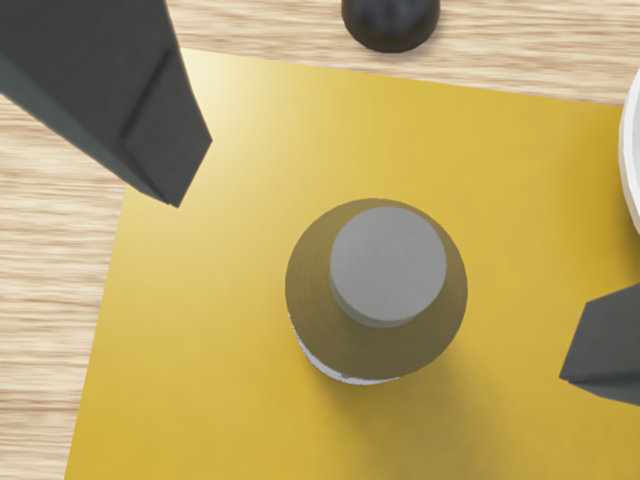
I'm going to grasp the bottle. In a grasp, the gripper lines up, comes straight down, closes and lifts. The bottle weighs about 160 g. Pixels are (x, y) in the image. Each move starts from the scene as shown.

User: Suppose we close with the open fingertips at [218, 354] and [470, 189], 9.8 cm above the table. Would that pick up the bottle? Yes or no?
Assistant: Yes

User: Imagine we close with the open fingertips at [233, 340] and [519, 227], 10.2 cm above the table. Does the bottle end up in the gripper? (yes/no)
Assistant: yes

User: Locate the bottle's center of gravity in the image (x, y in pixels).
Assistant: [368, 301]

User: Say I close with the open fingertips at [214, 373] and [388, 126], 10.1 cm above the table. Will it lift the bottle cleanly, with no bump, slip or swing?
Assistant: No.

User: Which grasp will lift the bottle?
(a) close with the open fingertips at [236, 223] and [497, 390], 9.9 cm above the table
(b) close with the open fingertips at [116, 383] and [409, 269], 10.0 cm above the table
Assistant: (a)

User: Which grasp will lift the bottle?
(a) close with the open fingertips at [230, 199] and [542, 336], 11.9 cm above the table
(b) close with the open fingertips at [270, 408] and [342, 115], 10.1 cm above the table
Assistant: (a)

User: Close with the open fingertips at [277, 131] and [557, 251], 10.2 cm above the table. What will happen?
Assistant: The fingers miss it, and close on air.

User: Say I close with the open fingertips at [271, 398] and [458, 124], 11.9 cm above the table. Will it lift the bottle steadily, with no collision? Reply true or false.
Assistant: true

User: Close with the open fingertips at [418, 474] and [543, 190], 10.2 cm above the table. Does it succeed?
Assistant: No.

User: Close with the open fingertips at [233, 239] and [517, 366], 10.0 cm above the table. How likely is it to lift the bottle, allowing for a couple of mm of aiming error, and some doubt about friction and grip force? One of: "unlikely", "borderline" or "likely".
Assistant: likely
